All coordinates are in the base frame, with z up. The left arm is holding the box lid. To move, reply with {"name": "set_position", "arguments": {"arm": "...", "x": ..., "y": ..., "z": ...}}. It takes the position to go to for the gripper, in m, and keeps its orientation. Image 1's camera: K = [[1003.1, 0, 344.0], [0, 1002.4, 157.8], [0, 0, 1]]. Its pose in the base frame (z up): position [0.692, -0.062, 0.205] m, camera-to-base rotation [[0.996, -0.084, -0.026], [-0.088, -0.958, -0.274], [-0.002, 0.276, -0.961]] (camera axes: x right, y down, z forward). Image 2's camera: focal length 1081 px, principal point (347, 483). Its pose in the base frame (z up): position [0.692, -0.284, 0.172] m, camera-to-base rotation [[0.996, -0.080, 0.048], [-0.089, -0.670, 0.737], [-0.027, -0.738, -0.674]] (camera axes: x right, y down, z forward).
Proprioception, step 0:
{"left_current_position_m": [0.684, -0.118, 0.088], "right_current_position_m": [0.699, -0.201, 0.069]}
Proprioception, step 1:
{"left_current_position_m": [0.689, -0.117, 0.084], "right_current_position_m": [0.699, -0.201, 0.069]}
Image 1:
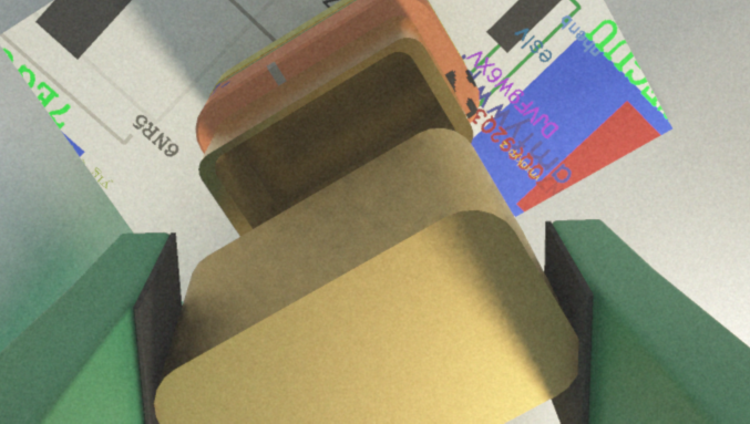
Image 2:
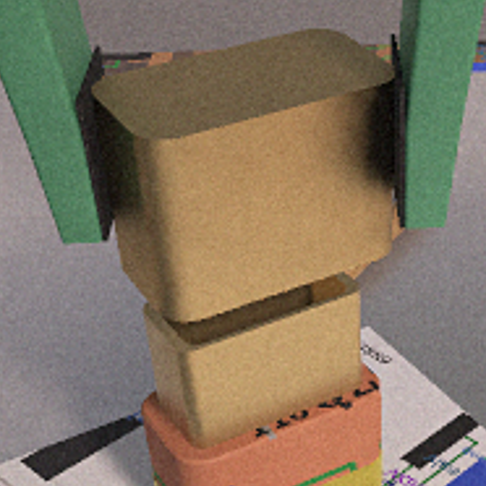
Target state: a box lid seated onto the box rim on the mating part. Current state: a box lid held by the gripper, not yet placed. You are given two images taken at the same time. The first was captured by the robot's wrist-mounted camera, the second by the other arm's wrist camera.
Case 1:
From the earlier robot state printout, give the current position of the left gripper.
[0.689, -0.117, 0.084]

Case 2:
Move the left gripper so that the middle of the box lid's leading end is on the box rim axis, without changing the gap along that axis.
{"name": "set_position", "arguments": {"arm": "left", "x": 0.687, "y": -0.105, "z": 0.084}}
